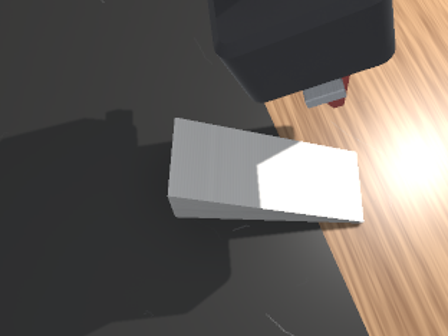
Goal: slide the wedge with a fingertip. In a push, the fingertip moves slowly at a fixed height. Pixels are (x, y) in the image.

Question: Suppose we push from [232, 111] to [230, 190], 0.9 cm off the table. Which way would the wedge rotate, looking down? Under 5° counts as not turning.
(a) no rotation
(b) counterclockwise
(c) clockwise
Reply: b
